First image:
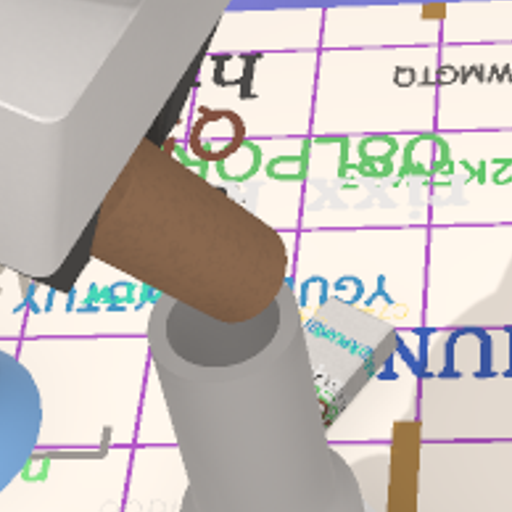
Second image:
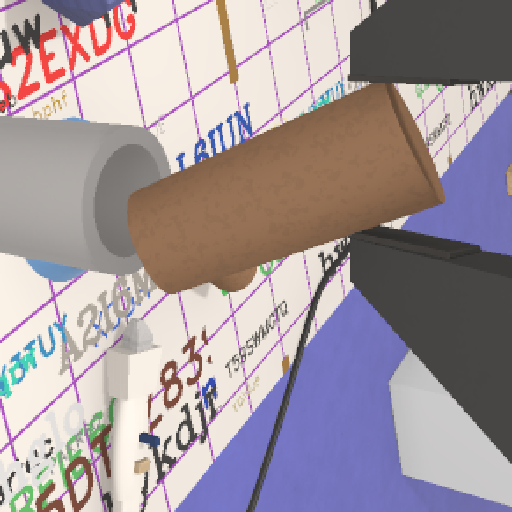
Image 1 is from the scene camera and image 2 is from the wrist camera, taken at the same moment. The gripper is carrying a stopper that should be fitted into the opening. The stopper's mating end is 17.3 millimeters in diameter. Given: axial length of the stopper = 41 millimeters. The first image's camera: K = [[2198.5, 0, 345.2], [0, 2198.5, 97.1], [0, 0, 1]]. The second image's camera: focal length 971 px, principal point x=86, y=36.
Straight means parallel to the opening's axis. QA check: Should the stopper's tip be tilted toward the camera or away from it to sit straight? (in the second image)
The tip should be tilted 10° away from the camera.
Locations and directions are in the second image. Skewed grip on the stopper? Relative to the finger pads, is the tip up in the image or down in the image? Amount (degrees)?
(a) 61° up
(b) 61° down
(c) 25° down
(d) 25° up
c
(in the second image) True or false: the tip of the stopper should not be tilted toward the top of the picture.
False
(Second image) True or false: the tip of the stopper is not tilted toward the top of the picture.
True
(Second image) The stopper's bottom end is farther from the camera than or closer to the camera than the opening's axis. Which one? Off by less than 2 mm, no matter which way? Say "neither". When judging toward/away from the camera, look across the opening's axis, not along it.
neither
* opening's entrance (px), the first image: x=222, y=321
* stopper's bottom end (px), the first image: x=241, y=271
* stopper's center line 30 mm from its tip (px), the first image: x=125, y=201
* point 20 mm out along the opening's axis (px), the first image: x=200, y=233
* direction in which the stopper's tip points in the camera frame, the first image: [0.50, 0.39, 0.77]
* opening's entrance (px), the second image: x=129, y=200
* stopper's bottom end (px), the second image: x=155, y=241
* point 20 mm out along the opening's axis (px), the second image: x=241, y=215
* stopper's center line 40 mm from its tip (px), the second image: x=409, y=141
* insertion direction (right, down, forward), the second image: [-0.77, 0.00, 0.64]
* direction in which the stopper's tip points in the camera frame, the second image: [-0.83, 0.42, 0.36]
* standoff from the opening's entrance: 6.2 mm
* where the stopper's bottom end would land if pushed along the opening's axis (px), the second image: x=122, y=236
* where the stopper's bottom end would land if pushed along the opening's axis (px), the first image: x=247, y=298
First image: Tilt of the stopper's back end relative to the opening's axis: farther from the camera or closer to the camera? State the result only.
closer
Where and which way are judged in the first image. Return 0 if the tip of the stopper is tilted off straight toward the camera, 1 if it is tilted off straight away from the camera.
1
